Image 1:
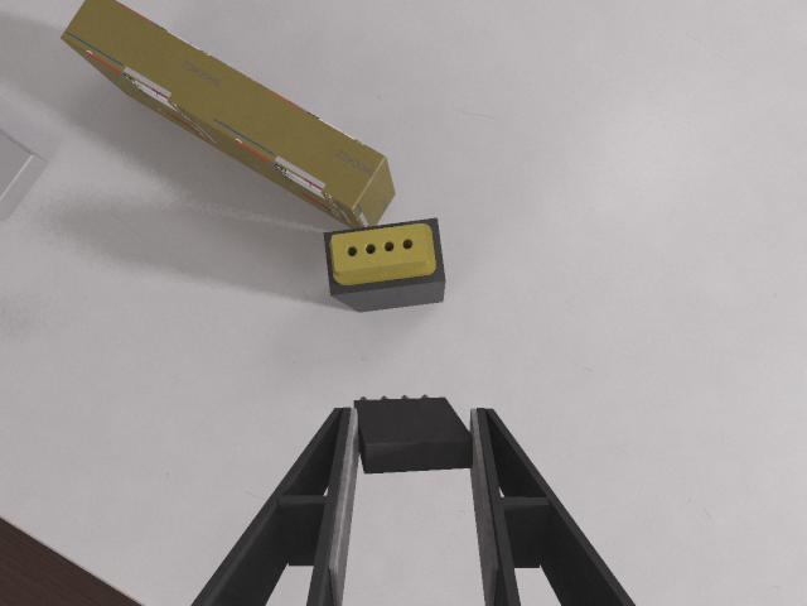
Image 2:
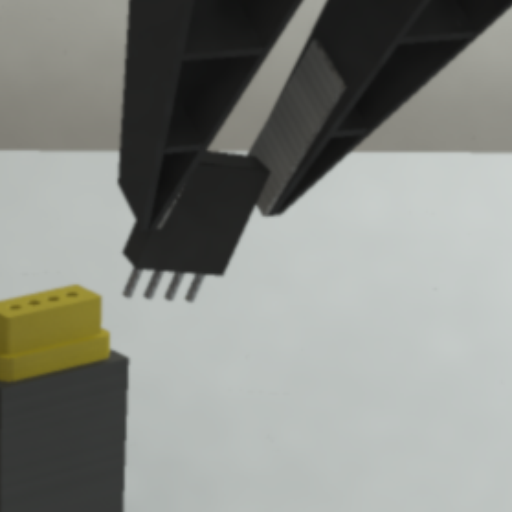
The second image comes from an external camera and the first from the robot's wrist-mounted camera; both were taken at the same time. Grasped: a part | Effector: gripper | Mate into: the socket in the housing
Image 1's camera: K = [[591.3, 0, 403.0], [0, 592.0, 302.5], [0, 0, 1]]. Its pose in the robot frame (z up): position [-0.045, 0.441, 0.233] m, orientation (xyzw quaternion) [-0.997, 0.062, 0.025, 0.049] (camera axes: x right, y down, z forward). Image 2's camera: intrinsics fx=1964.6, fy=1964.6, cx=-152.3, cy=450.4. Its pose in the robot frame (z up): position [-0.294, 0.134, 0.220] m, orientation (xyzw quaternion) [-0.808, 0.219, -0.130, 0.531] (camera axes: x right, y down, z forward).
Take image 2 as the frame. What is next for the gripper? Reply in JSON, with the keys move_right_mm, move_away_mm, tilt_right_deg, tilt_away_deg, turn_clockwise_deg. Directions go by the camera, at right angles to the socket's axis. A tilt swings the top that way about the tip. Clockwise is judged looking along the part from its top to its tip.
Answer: {"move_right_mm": -24.2, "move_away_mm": 32.1, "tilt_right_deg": -19, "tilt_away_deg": 8, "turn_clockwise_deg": -7}
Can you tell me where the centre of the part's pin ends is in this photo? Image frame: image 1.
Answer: (394, 399)
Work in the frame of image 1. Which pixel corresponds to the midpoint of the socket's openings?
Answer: (379, 247)
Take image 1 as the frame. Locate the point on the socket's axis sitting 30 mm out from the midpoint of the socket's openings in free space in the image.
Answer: (366, 222)
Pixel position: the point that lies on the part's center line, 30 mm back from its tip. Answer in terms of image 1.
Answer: (417, 451)
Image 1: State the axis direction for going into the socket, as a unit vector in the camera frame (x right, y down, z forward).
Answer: [0.06, 0.09, 0.99]
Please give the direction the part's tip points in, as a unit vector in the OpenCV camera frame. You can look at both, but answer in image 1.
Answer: [-0.17, -0.18, 0.97]
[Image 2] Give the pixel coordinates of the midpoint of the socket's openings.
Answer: (42, 300)
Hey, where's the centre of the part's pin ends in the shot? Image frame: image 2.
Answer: (158, 297)
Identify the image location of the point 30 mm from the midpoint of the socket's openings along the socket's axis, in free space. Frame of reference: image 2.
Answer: (45, 168)
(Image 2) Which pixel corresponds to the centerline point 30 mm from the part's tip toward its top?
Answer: (215, 168)
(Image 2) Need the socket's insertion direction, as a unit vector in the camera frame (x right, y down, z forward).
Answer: [0.02, 0.92, 0.40]
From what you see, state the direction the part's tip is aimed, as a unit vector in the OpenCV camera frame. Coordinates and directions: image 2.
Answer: [-0.29, 0.80, 0.53]
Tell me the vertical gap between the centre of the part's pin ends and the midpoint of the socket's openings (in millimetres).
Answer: 12.4 mm
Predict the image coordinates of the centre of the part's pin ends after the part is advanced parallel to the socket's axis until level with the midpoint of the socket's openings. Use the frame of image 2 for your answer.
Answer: (155, 354)
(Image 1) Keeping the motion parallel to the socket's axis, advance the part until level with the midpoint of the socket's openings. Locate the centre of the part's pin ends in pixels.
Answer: (397, 396)
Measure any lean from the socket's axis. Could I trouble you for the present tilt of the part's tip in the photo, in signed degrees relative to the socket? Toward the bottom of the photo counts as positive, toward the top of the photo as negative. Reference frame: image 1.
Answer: -16°
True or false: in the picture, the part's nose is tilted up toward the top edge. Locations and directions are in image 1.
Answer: True
